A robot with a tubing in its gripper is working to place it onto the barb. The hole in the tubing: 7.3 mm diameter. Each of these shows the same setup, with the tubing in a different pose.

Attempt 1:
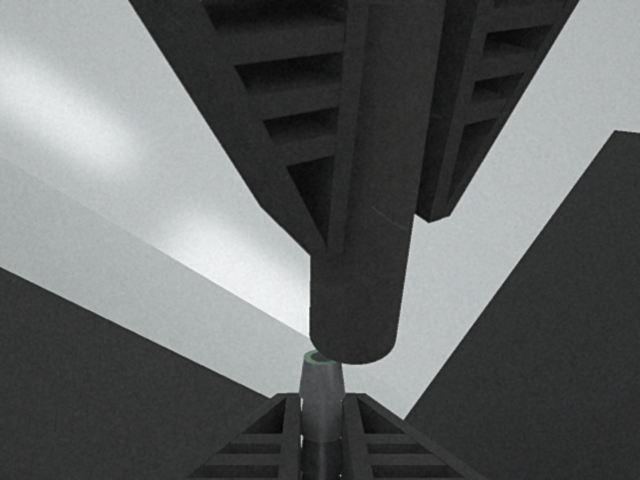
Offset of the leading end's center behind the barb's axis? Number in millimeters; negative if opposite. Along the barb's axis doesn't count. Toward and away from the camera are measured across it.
2.6
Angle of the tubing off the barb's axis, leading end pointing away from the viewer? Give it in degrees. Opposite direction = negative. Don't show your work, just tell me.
20.9
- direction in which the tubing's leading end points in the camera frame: [-0.02, 0.84, 0.55]

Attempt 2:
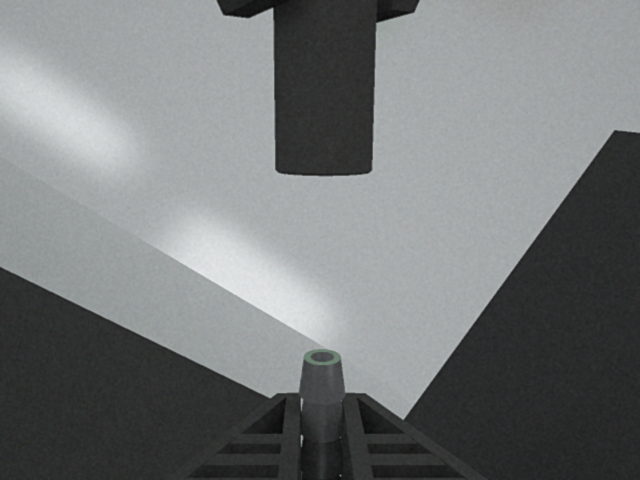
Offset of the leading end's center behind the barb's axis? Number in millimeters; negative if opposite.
0.0
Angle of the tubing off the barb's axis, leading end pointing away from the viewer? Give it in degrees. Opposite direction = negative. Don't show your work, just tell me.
0.0
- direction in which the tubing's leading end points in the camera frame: [0.00, 0.98, 0.21]

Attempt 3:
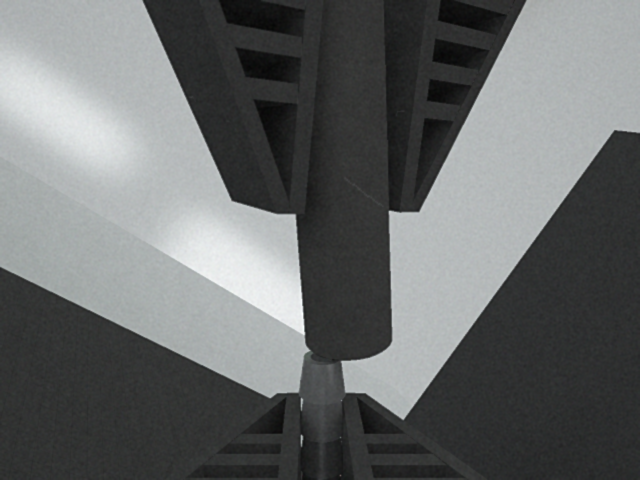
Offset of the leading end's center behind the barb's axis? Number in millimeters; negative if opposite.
2.6
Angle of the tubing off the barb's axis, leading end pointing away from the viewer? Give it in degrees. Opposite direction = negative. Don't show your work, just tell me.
3.3
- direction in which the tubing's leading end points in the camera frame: [0.07, 0.96, 0.26]

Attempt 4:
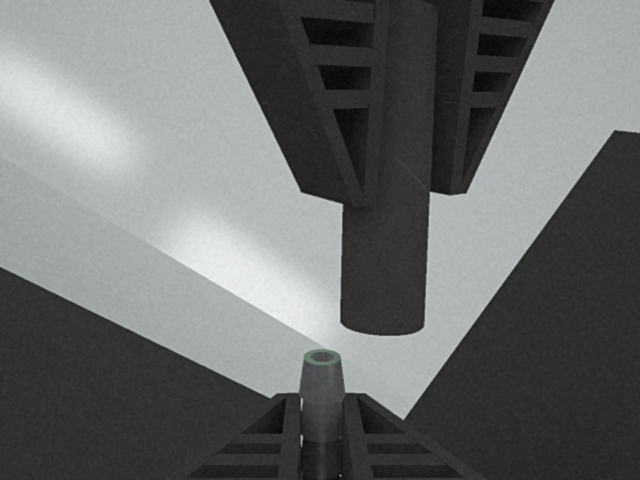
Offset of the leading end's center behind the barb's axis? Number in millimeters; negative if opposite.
6.6
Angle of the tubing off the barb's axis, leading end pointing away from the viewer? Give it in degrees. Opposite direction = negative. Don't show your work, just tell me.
-5.7
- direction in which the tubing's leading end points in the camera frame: [-0.02, 0.99, 0.12]

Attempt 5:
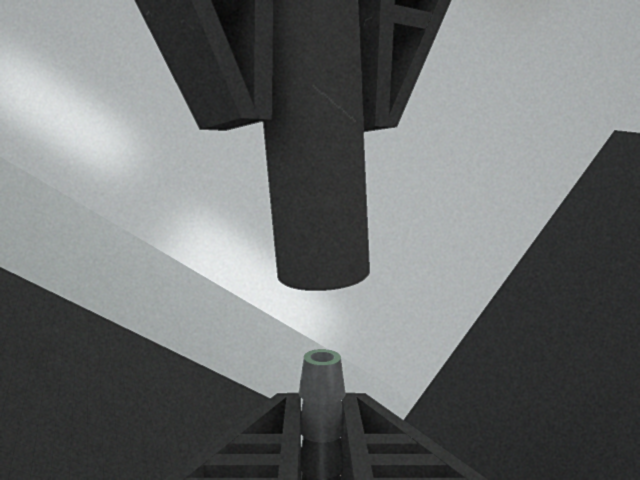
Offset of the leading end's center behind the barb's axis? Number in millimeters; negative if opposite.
0.0
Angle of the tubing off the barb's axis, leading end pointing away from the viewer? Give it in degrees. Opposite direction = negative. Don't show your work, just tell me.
2.7
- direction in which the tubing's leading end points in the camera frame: [0.07, 0.96, 0.26]

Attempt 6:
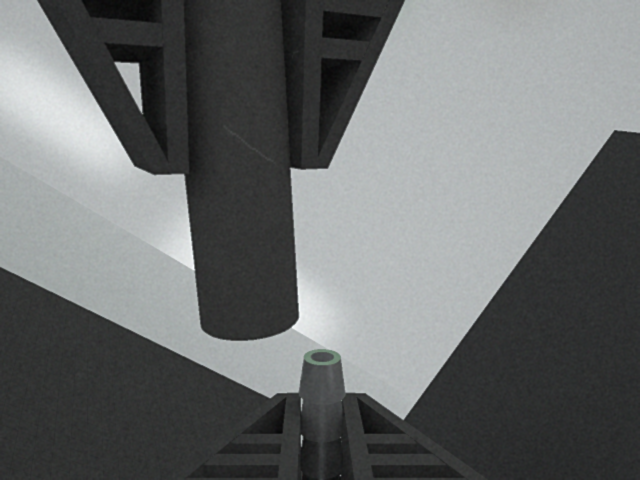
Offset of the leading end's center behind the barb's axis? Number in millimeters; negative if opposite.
-4.8
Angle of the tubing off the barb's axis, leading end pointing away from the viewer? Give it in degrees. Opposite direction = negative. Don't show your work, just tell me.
1.0
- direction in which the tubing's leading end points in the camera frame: [0.05, 0.97, 0.23]

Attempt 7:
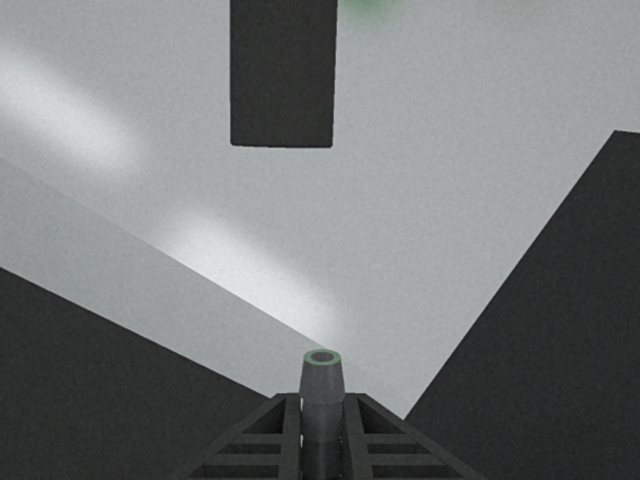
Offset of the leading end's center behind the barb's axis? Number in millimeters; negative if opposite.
-3.1
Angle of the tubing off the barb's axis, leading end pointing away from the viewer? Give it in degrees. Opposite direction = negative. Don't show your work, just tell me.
-0.8
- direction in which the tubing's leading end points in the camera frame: [-0.03, 0.98, 0.20]

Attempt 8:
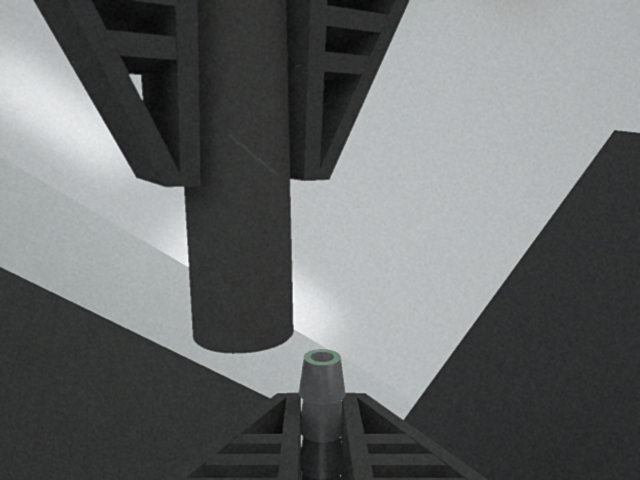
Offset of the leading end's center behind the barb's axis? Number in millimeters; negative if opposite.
-6.0
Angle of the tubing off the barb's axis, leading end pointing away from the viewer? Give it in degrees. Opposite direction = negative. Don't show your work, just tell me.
-2.1
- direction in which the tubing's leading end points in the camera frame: [0.02, 0.98, 0.18]
